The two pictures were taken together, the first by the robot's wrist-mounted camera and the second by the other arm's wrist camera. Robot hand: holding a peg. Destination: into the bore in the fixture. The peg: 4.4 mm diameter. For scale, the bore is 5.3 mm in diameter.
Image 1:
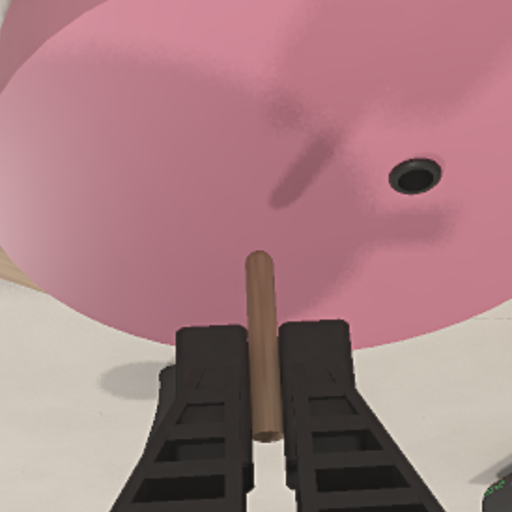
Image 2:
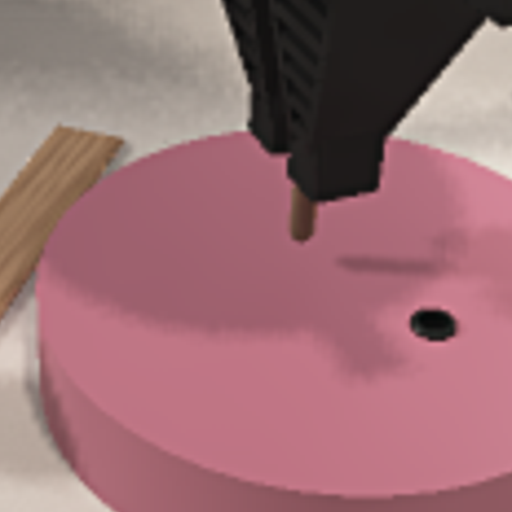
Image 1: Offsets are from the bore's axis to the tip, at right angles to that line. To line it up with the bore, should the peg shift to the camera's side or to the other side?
the camera's side

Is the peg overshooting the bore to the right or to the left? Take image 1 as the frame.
left
